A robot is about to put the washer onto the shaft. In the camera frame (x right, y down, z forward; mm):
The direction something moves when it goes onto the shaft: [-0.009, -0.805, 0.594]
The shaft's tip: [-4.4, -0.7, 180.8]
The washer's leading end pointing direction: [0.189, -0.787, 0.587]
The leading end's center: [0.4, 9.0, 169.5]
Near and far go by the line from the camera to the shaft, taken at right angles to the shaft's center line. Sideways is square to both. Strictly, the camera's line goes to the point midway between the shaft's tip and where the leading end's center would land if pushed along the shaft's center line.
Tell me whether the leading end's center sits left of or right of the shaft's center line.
Right

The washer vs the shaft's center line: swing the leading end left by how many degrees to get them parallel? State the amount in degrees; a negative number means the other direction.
11

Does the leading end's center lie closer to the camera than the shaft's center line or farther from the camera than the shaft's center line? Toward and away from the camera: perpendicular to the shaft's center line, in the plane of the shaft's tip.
Closer
